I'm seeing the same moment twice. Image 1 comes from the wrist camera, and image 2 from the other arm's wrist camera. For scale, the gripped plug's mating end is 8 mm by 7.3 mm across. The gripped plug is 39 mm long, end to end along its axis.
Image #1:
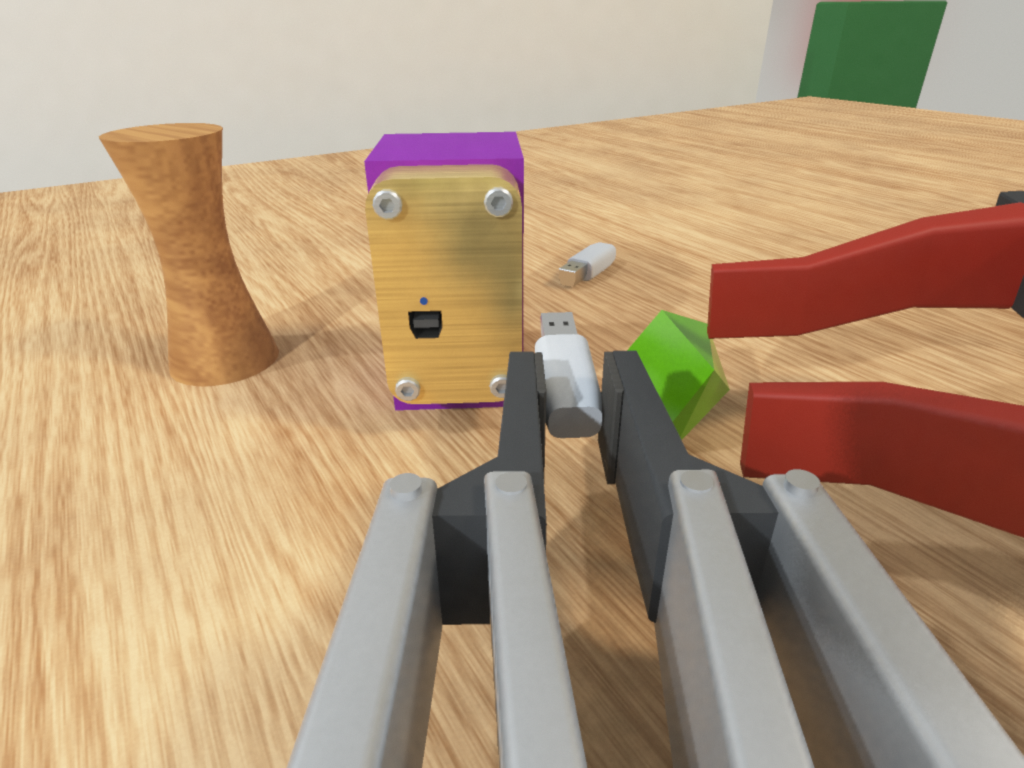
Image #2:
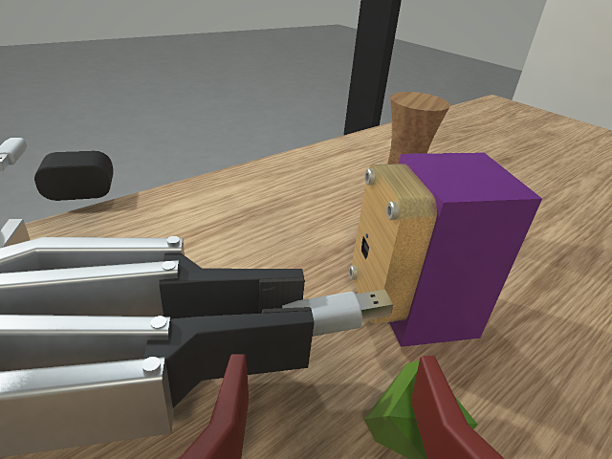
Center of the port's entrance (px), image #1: (425, 324)
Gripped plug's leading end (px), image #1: (555, 324)
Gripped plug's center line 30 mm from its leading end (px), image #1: (570, 396)
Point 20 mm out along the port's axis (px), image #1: (419, 362)
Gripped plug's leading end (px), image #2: (388, 303)
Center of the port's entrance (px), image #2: (364, 248)
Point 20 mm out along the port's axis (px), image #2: (320, 251)
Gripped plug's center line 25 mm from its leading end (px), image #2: (322, 315)
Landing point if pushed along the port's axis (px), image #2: (392, 303)
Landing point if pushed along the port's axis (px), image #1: (555, 321)
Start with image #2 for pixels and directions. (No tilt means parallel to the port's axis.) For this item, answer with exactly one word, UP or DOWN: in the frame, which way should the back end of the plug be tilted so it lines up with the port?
UP
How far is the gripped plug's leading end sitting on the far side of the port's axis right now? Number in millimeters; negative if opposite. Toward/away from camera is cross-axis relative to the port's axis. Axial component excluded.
-25.0
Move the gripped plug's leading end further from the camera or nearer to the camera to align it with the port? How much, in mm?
Further, 25.0 mm
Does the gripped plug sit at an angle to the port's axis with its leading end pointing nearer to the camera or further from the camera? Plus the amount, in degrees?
Nearer, 4.2°
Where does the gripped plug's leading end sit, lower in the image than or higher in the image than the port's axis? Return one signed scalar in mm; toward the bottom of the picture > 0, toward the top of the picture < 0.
22.5
